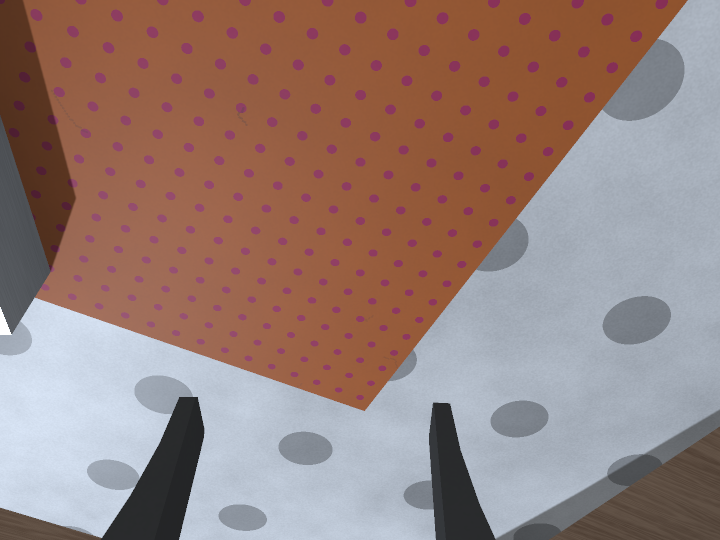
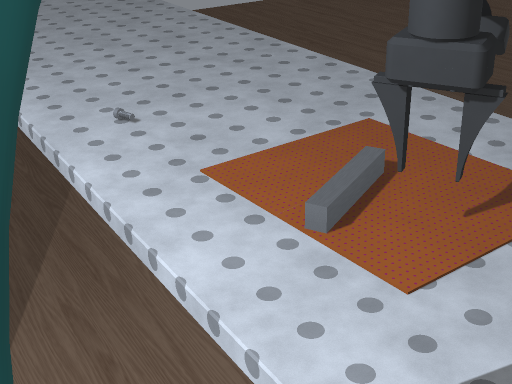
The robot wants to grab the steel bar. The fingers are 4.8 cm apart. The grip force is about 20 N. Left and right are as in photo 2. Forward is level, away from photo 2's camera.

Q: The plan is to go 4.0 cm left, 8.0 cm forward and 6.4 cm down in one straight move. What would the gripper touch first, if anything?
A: The steel bar
